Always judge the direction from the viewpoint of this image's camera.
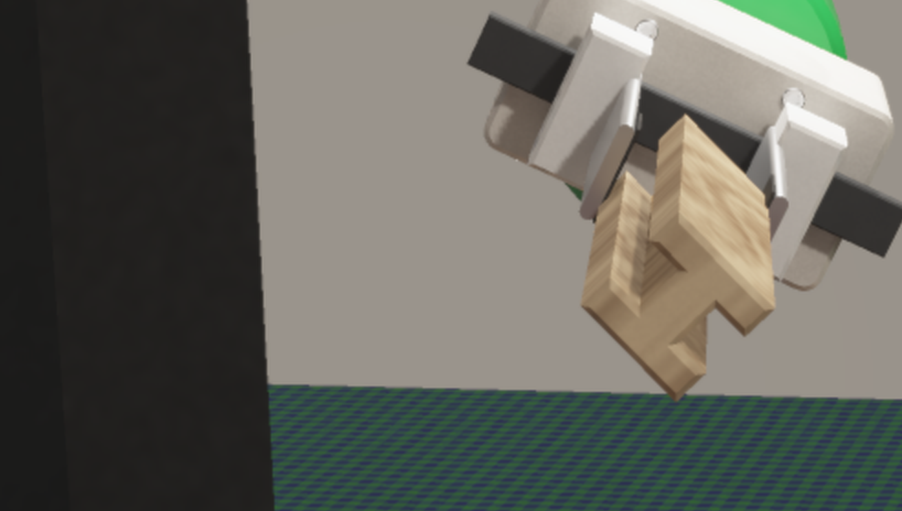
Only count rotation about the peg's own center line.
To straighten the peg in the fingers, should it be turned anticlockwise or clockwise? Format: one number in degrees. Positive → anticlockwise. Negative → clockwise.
20.6

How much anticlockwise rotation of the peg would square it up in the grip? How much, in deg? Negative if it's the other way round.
20.6
